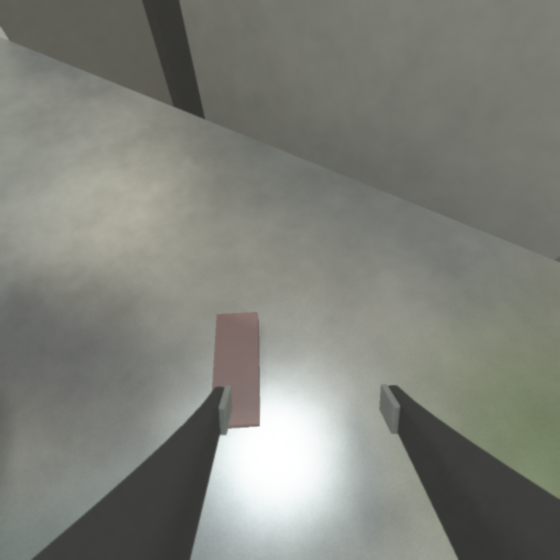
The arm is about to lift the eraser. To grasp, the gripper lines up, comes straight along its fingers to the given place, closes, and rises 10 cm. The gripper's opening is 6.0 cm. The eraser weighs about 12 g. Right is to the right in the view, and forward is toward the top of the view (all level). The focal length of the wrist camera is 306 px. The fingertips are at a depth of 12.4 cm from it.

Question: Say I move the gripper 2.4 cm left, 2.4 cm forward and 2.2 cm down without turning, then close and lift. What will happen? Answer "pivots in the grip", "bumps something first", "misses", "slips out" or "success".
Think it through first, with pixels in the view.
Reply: Open fingertips: (195, 357) and (313, 356)
Their height above the table: 1.0 cm
Way in: clear.
The fingers overlap it by 0.9 cm from their tips.
Width at the pads: 2.2 cm
Once gripped, the pads press on it head-on.
Weight: about 12 g
Center of mass: (237, 367)
The pads can hold that.
Answer: success
